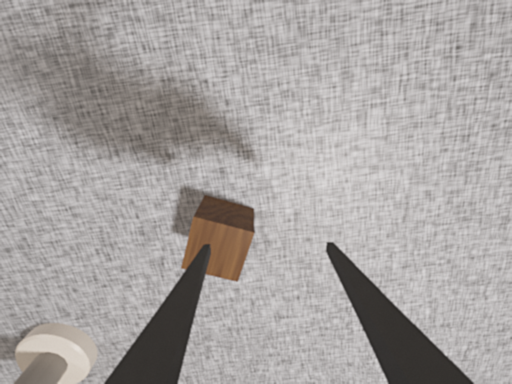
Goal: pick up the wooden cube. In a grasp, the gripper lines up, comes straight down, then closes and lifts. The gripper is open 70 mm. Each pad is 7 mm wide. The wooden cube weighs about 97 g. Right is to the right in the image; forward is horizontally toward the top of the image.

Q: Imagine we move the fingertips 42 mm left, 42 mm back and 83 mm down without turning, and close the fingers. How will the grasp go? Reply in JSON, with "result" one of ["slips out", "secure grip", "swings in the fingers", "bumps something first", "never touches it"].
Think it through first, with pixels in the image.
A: Open fingertips: (183, 240) and (255, 238)
Their height above the table: 34 mm
Way in: clear.
The fingers overlap it by 20 mm from their tips.
Width at the pads: 59 mm
Once gripped, the pads press on it about 15° from head-on.
Weight: about 97 g
Center of mass: (220, 235), 0 mm horizontally from the middle of where it's gripped
The pads can hold that.
Answer: {"result": "secure grip"}

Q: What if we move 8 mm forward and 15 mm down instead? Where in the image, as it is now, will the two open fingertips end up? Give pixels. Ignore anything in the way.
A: (213, 225) and (320, 223)

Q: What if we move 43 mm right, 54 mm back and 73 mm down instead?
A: (270, 255) and (343, 253)
